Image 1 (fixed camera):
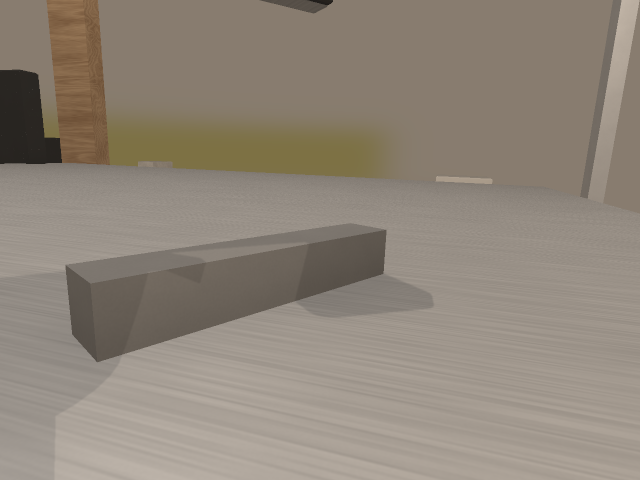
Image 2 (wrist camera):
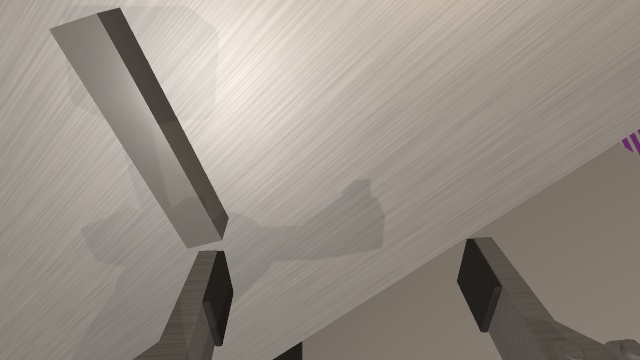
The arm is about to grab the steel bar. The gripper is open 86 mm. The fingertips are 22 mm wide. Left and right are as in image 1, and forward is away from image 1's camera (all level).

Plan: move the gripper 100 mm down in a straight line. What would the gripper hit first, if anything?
The table
